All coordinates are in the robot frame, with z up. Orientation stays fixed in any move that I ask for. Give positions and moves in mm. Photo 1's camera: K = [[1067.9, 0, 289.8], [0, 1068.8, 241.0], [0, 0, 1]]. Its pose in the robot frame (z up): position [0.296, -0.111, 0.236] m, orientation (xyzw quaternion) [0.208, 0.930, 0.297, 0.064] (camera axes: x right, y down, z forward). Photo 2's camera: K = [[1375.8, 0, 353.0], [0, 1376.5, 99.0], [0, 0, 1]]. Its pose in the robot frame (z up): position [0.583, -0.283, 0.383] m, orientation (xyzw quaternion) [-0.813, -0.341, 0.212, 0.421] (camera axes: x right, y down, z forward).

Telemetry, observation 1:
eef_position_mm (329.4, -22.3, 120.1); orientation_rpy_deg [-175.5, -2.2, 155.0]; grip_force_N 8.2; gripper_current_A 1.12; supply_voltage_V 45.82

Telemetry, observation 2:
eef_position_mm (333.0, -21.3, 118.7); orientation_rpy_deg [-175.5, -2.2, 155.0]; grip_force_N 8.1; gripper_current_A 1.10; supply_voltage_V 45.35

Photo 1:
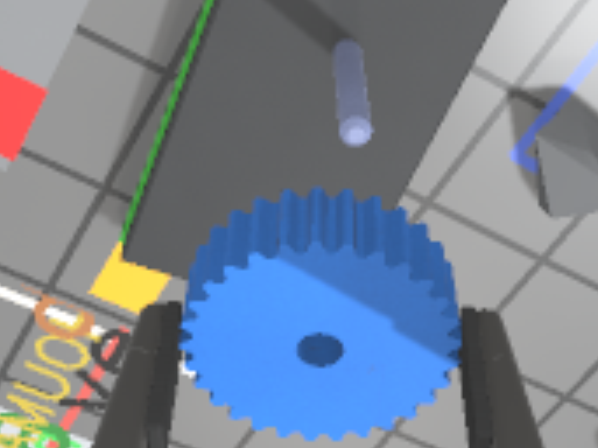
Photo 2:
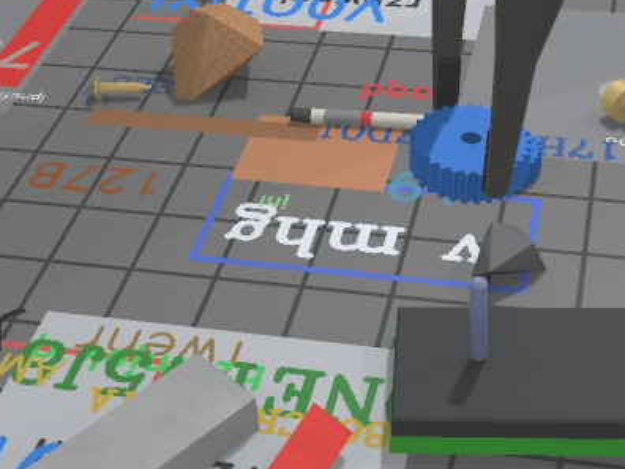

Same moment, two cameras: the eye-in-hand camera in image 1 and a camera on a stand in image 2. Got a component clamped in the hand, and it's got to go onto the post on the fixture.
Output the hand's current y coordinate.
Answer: -21.3
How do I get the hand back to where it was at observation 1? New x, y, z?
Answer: (329.4, -22.3, 120.1)
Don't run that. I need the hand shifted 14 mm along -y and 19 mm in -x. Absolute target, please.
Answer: (314.0, -35.3, 118.7)
